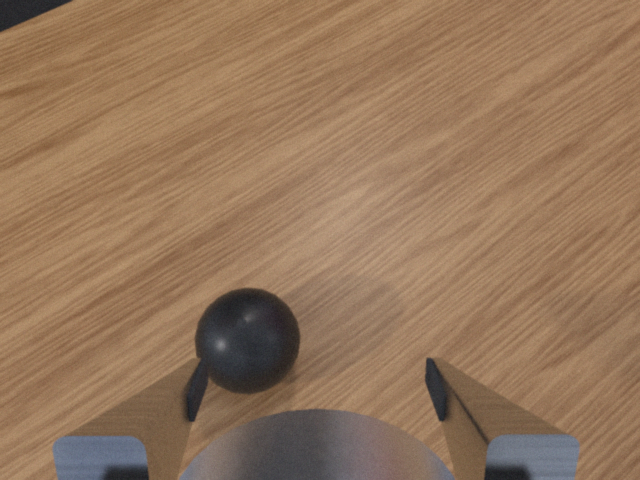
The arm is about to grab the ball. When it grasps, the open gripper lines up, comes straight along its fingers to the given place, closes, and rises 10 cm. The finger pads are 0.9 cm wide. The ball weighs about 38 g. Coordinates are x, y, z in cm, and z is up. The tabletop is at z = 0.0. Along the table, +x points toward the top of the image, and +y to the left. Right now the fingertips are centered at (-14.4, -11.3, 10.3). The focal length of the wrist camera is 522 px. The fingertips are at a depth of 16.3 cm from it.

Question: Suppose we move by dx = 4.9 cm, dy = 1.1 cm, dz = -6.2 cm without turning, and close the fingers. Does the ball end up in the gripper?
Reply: No.

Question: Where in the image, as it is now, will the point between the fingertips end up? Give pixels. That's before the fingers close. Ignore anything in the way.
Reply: (294, 295)
